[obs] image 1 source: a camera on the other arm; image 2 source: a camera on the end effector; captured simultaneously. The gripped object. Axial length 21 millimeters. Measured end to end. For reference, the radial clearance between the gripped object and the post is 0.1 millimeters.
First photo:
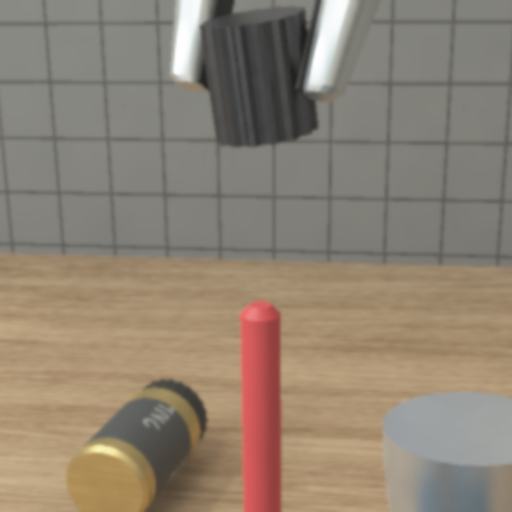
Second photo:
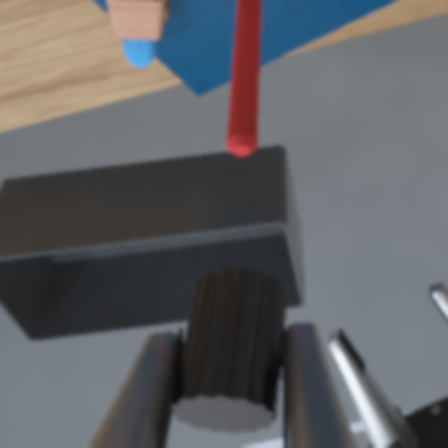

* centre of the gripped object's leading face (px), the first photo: (267, 134)
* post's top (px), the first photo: (260, 304)
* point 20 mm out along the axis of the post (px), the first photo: (259, 207)
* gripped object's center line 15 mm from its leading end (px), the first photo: (257, 52)
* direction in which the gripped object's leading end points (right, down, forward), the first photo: [0.15, 0.89, 0.43]
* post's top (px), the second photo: (241, 150)
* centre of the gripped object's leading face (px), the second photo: (241, 289)
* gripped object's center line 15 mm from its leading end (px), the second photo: (229, 373)
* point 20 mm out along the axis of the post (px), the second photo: (237, 225)
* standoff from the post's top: 34 mm
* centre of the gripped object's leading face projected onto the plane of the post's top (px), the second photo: (247, 149)
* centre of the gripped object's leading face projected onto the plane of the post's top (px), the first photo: (268, 305)
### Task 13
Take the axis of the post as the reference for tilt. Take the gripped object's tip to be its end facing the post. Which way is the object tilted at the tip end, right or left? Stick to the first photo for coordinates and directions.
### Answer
Right
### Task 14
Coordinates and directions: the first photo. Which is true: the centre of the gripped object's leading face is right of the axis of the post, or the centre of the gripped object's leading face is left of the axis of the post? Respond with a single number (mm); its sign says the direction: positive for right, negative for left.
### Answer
2
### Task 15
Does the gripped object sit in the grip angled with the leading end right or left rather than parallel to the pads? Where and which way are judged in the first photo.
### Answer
right
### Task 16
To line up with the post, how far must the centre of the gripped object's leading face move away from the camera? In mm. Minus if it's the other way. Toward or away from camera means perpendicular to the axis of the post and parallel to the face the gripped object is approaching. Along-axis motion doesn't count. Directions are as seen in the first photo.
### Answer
0
